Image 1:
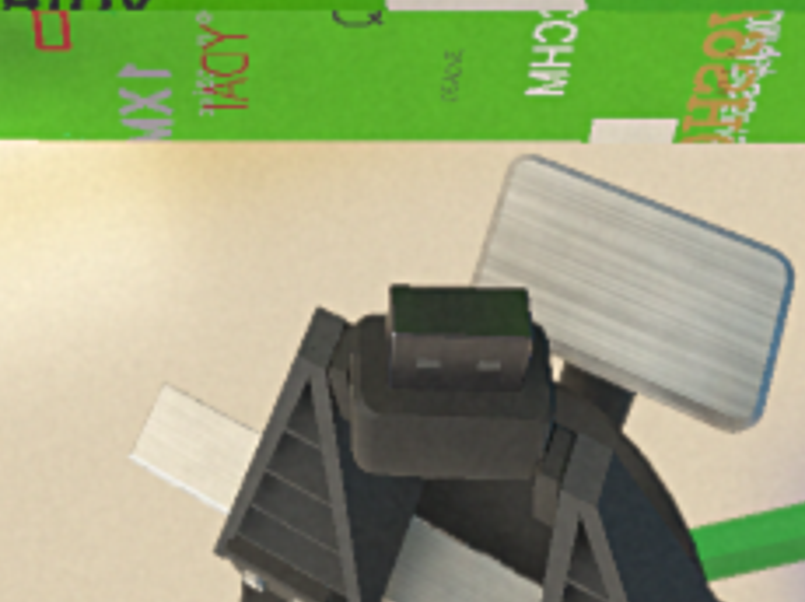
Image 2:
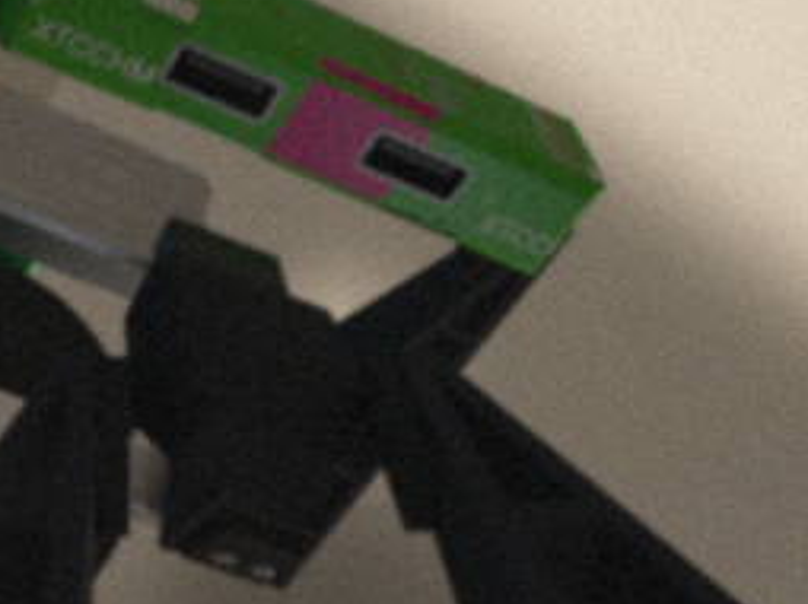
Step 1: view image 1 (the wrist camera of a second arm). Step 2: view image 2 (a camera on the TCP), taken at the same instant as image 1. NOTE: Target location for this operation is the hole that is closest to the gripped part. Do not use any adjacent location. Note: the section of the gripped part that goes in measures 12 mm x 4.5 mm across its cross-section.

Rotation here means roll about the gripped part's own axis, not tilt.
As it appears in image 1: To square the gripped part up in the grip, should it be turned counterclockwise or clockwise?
clockwise

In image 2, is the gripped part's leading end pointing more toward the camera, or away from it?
away
